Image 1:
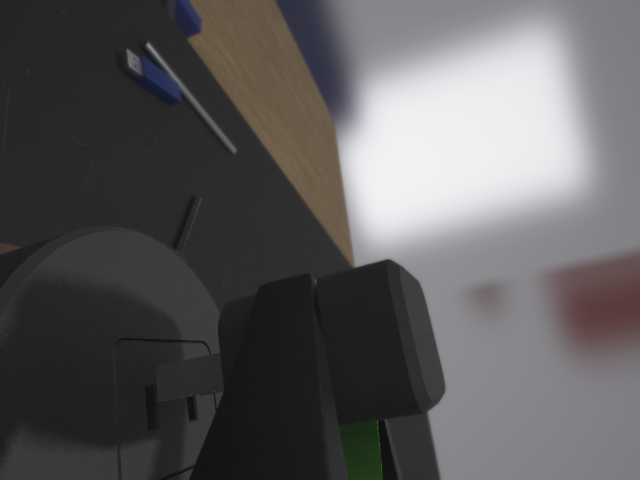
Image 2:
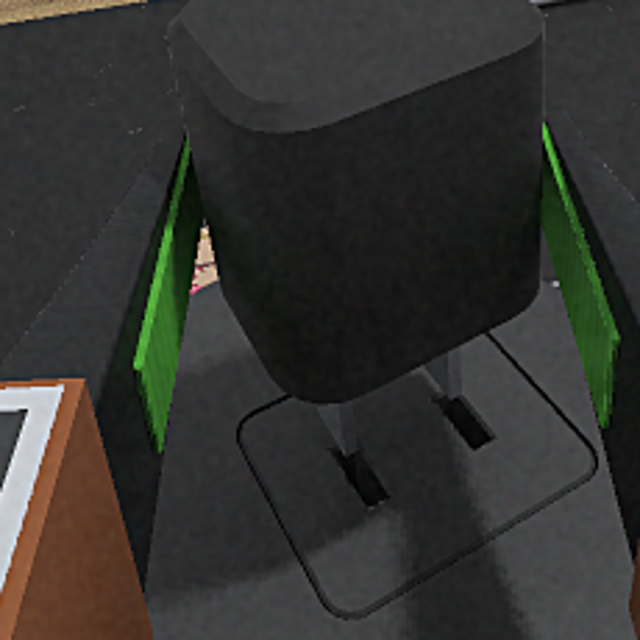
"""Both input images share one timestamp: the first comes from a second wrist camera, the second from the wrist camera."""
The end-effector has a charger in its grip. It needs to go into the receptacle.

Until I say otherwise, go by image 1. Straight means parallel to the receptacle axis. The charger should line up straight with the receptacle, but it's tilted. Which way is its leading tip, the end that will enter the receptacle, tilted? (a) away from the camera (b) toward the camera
a

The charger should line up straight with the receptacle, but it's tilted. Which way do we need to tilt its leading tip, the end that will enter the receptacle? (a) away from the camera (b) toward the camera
b

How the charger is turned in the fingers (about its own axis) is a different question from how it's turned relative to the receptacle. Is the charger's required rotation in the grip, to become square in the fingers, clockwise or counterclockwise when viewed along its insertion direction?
Clockwise

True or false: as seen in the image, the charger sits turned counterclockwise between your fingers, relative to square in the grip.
True

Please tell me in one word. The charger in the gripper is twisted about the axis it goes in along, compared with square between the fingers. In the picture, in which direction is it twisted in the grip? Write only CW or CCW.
CCW

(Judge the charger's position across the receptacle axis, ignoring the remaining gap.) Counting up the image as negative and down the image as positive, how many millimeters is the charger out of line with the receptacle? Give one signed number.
-4.0 mm
